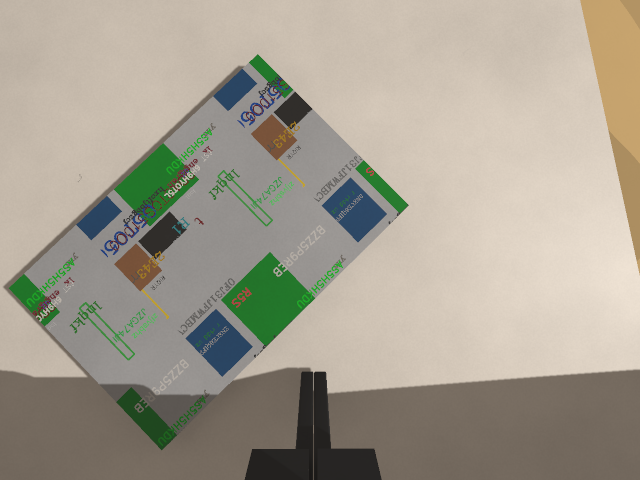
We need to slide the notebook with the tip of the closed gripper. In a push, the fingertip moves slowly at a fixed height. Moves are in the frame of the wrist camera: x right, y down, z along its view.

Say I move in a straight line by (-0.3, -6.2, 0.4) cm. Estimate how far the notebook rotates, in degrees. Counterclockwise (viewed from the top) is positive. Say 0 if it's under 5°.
21
